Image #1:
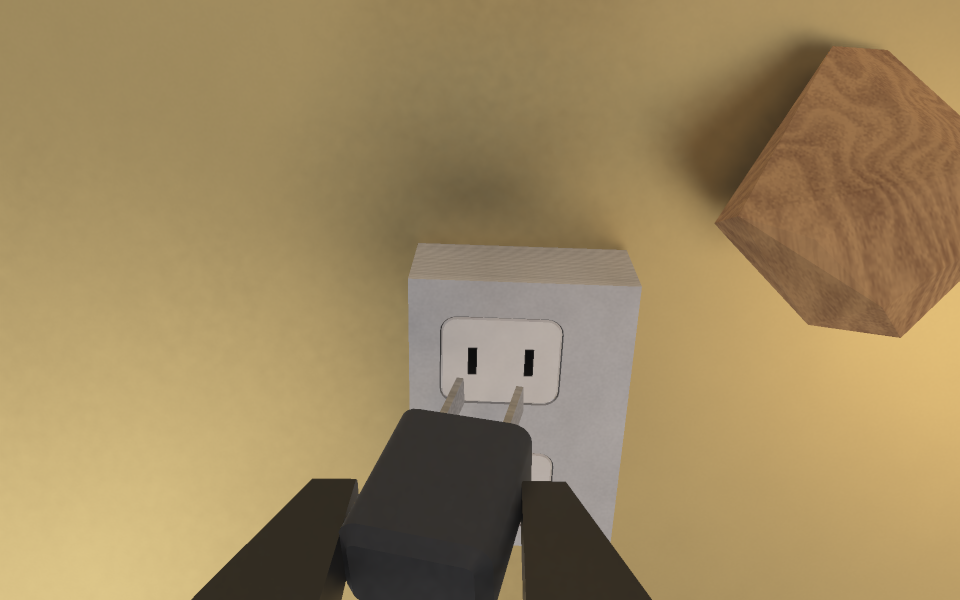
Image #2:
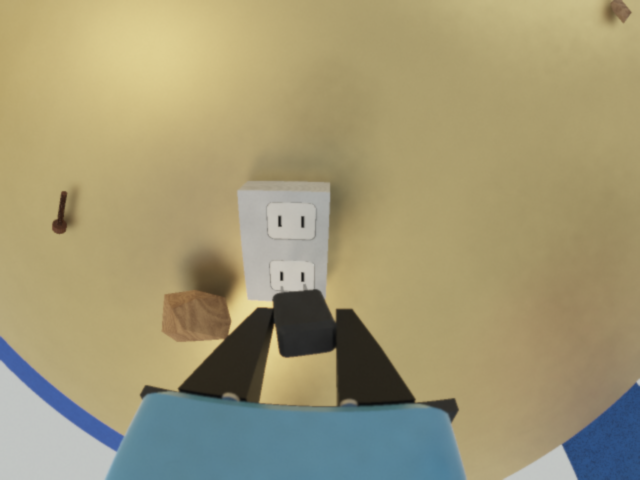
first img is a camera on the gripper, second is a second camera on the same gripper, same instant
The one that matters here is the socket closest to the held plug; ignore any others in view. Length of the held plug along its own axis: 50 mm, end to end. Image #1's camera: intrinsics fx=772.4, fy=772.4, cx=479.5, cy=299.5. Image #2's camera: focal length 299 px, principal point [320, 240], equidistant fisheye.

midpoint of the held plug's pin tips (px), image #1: [490, 393]
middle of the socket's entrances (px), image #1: [500, 362]
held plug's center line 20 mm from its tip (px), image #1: [463, 457]
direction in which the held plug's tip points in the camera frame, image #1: [0.26, -0.50, 0.83]
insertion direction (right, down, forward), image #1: [0.03, -0.41, 0.91]
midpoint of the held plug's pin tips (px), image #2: [293, 289]
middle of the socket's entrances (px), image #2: [292, 276]
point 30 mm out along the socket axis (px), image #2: [285, 307]
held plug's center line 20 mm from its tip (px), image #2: [298, 307]
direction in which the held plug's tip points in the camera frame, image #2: [-0.21, -0.30, 0.93]
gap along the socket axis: 13.7 mm
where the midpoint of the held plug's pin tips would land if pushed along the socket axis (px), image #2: [295, 276]
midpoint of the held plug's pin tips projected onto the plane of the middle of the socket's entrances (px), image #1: [491, 361]
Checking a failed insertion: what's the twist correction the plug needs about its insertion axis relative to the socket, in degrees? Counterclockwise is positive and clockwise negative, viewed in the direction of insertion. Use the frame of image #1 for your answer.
-2°
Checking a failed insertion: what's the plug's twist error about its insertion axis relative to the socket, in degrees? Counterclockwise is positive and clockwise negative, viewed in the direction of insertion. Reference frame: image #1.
2°
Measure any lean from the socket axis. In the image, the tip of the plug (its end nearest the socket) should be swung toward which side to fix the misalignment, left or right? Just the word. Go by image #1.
left
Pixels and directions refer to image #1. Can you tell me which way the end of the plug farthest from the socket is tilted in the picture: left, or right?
Left
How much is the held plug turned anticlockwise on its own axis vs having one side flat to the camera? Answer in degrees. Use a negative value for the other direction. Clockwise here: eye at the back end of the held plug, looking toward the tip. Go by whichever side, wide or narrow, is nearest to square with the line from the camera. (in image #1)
19
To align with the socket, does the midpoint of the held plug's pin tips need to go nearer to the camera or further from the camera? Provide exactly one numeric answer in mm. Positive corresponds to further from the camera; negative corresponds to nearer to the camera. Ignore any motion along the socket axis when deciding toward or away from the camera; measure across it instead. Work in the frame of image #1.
0.1
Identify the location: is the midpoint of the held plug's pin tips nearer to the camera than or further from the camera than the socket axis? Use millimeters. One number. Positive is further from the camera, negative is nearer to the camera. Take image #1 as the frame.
-0.1
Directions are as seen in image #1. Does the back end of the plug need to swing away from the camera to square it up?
No
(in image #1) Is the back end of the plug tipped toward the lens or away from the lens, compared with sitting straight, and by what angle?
Away from the lens, 7°
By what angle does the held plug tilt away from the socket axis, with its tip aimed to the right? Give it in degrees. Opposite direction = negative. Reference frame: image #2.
-12
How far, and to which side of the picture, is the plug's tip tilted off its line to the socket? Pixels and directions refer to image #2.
12° to the left
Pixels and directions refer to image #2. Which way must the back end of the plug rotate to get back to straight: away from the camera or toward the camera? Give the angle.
Away from the camera, 9°
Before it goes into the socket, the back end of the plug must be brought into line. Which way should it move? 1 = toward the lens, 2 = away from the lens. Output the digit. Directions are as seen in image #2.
2
